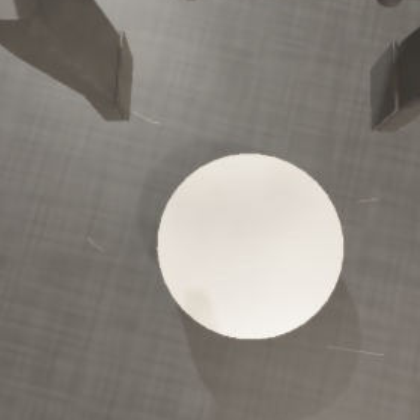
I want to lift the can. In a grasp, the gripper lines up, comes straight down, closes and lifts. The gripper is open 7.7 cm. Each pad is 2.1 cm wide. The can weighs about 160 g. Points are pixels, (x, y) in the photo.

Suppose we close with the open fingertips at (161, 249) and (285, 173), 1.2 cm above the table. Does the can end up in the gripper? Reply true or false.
false
